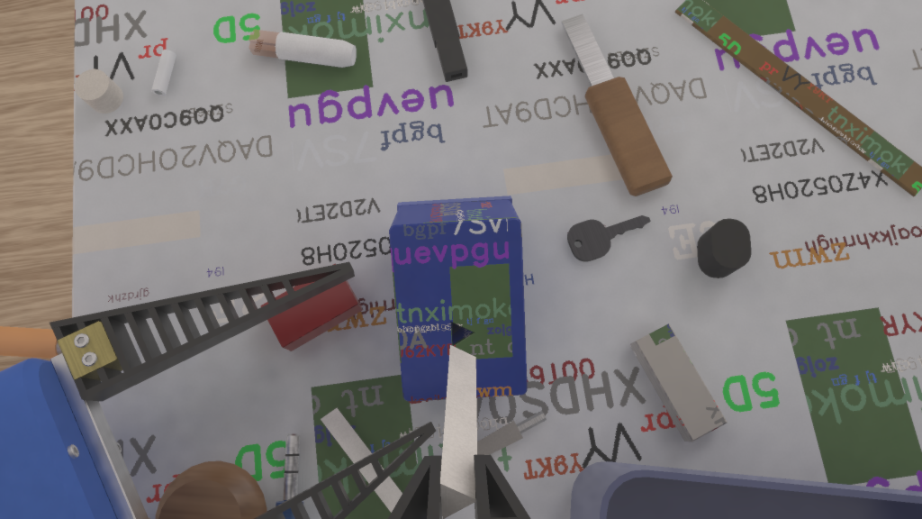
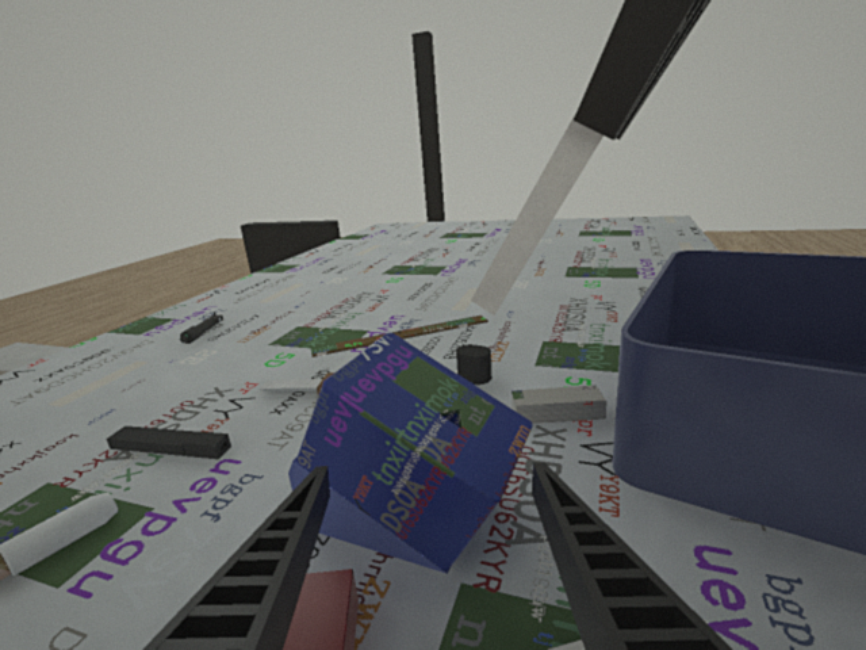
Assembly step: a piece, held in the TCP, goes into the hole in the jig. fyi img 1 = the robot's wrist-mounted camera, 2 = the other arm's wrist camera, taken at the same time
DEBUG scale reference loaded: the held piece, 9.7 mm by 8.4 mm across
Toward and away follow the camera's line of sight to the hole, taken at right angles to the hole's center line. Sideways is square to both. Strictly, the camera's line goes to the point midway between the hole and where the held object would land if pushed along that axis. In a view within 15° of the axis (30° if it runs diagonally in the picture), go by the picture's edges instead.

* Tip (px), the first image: [459, 357]
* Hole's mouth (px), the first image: [459, 333]
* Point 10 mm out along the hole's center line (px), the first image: [459, 342]
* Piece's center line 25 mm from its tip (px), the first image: [457, 393]
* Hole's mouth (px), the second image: [453, 417]
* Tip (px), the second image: [485, 305]
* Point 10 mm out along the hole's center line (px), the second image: [464, 399]
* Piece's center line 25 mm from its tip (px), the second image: [520, 245]
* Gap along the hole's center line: 48.9 mm
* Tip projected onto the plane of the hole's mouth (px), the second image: [432, 403]
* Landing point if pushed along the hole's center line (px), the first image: [458, 310]

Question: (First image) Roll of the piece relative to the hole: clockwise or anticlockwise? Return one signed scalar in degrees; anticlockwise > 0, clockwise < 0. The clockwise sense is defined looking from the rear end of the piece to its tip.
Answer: -0.4

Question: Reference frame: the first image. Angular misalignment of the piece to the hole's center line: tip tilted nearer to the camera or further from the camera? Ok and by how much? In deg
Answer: 2.2° nearer

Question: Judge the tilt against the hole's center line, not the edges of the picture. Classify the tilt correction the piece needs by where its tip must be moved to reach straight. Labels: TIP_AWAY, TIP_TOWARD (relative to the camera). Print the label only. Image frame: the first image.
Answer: TIP_AWAY

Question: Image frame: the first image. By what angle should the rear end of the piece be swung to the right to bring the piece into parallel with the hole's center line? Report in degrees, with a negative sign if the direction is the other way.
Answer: 1.6

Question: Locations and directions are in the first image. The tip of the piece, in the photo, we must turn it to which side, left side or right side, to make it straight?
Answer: left

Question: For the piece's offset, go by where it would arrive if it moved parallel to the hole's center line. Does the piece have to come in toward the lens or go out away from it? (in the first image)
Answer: out

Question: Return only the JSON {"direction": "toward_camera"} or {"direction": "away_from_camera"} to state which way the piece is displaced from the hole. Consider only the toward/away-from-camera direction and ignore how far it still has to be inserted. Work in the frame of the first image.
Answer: {"direction": "toward_camera"}

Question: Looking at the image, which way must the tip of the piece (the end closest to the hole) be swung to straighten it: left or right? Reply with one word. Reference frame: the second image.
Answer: right
